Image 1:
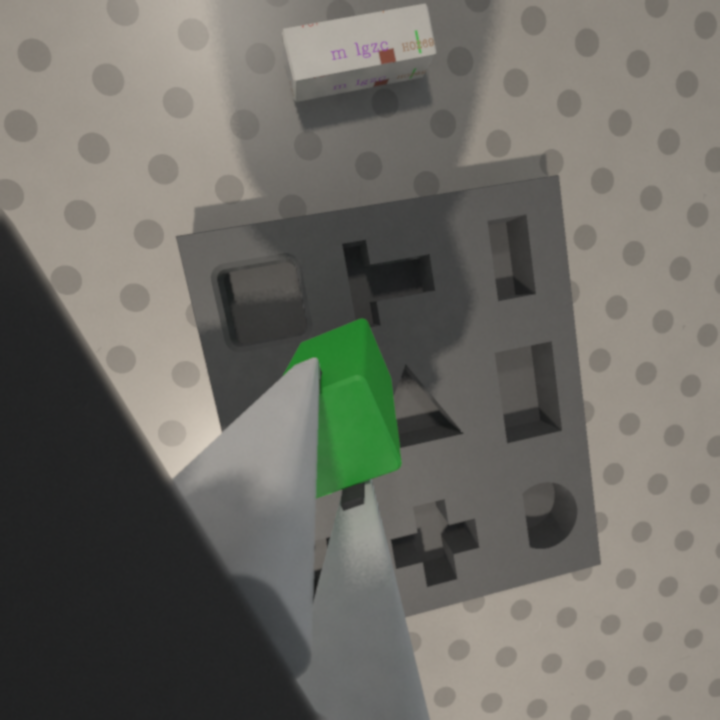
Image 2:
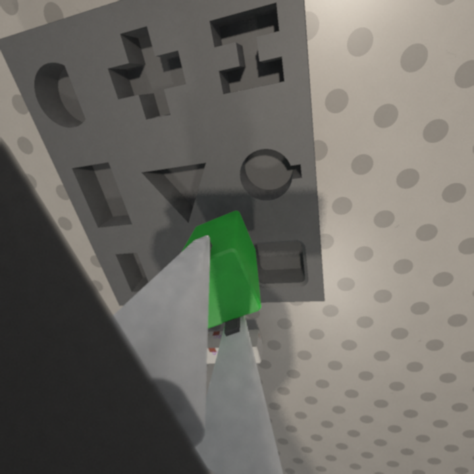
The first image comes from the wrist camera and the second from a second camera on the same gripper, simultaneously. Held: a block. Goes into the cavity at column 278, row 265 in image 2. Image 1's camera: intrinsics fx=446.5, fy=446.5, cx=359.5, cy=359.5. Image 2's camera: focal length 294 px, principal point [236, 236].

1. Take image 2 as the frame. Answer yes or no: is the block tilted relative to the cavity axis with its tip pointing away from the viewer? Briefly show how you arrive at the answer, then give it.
If it were straight, the block would be seen about 32° from end-on
It's seen about 19° from end-on
Its tail end leans 32 - 19 = 13° toward the viewer, so its tip points away from the viewer
Final answer: Yes
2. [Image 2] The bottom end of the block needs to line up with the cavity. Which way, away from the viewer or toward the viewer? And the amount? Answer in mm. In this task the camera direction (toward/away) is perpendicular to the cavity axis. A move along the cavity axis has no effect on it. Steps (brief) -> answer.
Tip at [225, 239], cavity at [278, 265]
Gap along the axis ≈ 12.6 mm
Pushed straight in, it lands at [229, 230]
Its miss has a component of 21.7 px toward the viewer
Scale that way ≈ 1.34 px/mm
Offset = 21.7 / 1.34 = 16.2 mm
Final answer: Away, 16.2 mm
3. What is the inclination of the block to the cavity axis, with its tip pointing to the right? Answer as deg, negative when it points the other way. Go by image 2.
-7
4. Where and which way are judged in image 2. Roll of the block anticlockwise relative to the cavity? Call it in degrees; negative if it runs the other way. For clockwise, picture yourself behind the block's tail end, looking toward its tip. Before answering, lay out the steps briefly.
Across its tip, its midline runs from [205, 247] to [246, 231]
Matched to the cavity, that would run from [203, 243] to [247, 236]
So it's rolled about 13° anticlockwise
Final answer: +13
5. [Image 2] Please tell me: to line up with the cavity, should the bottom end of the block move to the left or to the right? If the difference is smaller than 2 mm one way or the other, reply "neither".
Right
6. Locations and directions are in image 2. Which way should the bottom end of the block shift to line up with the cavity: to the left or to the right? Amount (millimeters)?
Right, 35.9 mm
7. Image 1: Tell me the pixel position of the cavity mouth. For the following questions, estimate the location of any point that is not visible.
[262, 303]
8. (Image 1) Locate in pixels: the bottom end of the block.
[345, 362]
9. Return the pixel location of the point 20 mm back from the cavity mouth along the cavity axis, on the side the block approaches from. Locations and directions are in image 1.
[258, 303]
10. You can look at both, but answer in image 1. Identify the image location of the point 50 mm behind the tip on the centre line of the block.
[336, 418]
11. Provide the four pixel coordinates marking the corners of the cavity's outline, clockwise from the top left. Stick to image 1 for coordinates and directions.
[213, 270], [294, 256], [309, 334], [231, 349]
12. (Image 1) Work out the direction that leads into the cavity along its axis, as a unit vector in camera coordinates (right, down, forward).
[-0.14, -0.12, 0.98]
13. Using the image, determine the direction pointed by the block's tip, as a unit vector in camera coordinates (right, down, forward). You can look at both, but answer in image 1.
[0.02, -0.31, 0.95]
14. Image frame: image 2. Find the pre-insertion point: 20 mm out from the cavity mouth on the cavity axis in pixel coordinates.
[276, 284]
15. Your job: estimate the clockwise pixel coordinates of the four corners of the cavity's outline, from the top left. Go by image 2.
[250, 245], [301, 242], [305, 284], [258, 285]
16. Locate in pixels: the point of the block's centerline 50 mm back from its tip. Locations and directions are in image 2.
[218, 276]
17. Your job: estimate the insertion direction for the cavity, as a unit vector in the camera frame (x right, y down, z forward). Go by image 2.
[0.18, -0.47, 0.86]
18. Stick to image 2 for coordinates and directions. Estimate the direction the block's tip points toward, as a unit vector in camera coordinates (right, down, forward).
[0.02, -0.31, 0.95]
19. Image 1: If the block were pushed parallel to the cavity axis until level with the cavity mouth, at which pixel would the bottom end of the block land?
[342, 358]
